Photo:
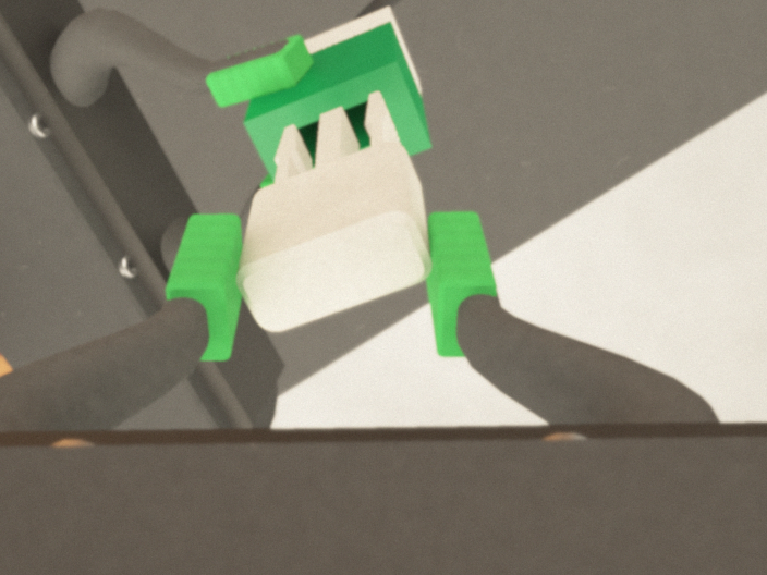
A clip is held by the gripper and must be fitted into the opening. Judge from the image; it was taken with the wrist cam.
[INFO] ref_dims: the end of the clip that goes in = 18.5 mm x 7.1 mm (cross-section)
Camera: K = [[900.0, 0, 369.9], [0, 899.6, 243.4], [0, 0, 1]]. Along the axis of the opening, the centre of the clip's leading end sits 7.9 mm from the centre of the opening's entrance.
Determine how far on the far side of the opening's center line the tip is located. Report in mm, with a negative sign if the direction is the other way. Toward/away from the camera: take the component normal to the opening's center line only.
-4.3
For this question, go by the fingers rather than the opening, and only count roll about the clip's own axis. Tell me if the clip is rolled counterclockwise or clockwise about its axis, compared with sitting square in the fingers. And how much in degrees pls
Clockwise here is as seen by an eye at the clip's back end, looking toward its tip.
Counterclockwise, 22°
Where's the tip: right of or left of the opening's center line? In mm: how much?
Right, 0.2 mm
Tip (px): (339, 128)
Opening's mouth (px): (338, 135)
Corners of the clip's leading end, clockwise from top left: (283, 128), (379, 90), (395, 129), (302, 165)
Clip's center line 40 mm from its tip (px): (334, 249)
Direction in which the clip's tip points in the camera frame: [-0.01, -0.48, 0.88]
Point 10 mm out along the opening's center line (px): (337, 158)
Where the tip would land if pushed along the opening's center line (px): (340, 111)
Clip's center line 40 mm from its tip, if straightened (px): (335, 249)
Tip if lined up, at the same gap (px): (337, 153)
